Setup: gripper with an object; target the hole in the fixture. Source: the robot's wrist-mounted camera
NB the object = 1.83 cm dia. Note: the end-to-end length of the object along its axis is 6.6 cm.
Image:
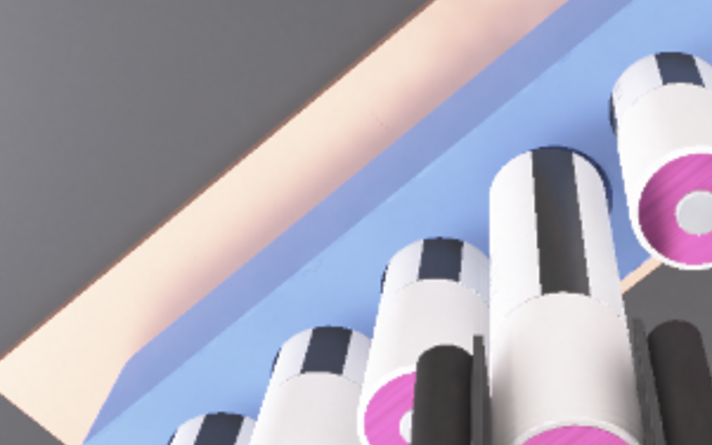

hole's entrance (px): (553, 201)
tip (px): (547, 198)
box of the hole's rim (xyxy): [493, 145, 613, 254]
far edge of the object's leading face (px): (549, 246)
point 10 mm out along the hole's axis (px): (554, 227)
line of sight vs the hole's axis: 24.7°
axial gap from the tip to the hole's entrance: 5 mm
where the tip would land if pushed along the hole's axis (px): (546, 184)
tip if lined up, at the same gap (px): (553, 214)
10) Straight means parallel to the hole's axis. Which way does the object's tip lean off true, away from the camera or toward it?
Toward
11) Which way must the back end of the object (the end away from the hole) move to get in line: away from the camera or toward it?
Toward it
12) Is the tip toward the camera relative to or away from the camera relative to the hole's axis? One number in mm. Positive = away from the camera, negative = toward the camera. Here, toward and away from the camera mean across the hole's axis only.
-3
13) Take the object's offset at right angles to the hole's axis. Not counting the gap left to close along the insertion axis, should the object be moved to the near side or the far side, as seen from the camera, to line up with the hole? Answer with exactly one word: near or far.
far
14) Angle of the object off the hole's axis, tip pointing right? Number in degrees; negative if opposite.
-1.3
